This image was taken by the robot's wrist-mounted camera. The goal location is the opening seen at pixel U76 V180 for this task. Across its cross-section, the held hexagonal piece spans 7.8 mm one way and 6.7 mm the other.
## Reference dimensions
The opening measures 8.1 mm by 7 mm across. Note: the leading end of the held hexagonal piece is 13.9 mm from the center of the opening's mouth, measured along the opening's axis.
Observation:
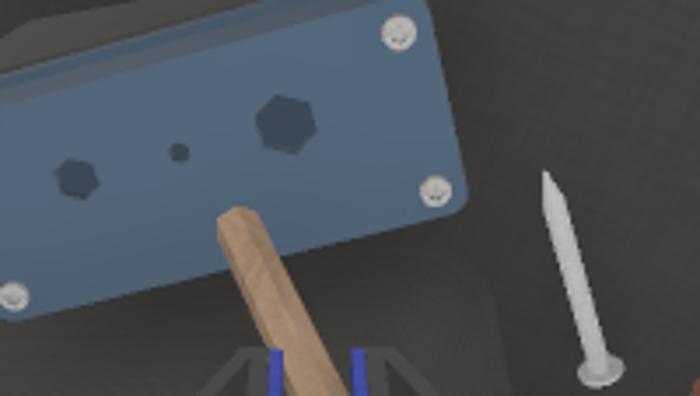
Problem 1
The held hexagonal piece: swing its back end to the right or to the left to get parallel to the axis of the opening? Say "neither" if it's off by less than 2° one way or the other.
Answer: Left

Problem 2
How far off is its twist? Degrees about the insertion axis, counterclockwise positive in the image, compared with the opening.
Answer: -15

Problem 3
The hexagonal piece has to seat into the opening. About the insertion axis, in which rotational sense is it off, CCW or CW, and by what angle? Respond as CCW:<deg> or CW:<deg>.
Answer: CW:15

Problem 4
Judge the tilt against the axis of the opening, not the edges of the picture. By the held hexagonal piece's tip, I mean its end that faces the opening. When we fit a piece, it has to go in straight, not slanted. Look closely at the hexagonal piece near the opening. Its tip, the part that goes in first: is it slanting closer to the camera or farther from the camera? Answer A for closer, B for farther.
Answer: A

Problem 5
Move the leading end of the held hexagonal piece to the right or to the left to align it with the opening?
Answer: Left
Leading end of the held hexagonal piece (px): (236, 224)
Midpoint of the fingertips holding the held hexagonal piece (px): (316, 362)
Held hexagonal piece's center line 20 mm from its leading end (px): (274, 305)
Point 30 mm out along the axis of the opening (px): (39, 261)
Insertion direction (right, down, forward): [0.00, -0.52, 0.85]
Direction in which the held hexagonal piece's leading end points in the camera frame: [-0.34, -0.67, 0.66]
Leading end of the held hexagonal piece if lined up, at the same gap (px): (61, 215)
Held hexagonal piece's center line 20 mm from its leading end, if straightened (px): (228, 284)
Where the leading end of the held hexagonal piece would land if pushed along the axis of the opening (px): (240, 189)
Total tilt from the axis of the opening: 24°
